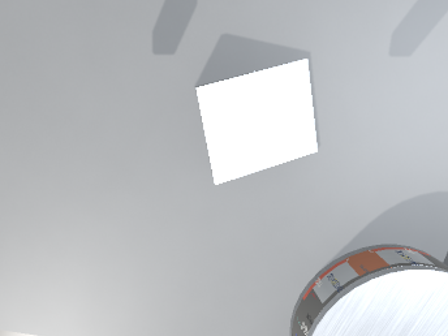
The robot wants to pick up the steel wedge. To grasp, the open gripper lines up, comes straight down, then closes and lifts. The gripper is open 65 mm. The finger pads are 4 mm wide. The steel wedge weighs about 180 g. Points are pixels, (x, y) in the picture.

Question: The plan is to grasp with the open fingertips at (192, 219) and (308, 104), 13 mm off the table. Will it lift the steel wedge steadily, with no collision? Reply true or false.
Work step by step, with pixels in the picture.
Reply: Way in: clear.
The fingers overlap it by 7 mm from their tips.
They meet a corner or a slope.
That's too steep for friction to hold.
Answer: false
